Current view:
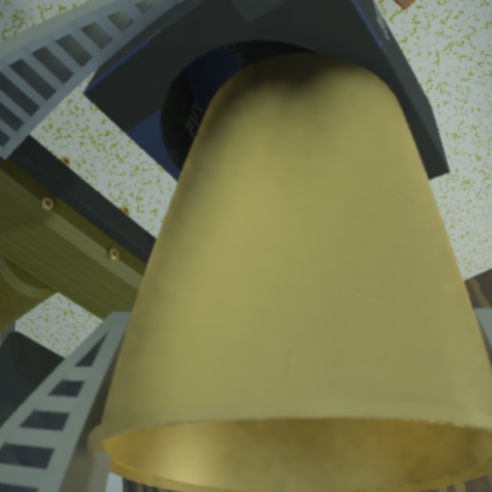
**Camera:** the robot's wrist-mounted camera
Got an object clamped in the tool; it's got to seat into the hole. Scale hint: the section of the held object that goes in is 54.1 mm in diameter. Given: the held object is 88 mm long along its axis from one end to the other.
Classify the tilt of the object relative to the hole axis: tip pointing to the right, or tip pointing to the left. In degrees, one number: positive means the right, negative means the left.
-0.8
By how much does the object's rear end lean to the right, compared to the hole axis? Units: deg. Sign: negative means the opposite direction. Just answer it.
0.8
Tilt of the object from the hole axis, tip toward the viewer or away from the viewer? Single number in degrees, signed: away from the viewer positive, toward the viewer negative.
-4.3
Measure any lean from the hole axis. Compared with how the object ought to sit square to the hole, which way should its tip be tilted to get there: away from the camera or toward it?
Away from the camera
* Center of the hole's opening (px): (263, 133)
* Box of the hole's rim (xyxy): [160, 40, 368, 206]
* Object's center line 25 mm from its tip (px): (303, 206)
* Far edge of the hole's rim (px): (260, 206)
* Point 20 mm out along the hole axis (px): (257, 182)
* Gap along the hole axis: 2.1 mm
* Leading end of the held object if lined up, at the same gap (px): (262, 138)
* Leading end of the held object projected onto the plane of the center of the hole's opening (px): (304, 131)
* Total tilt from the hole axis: 4.3°
